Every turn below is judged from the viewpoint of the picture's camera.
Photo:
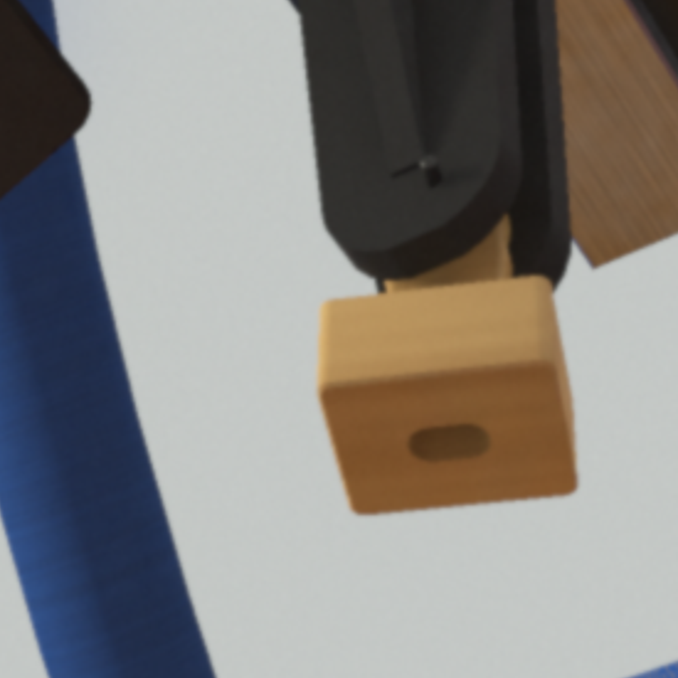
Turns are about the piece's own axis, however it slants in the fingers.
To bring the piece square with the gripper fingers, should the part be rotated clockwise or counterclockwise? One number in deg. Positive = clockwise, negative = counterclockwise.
-19

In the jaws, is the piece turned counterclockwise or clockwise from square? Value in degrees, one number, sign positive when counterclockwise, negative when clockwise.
-19
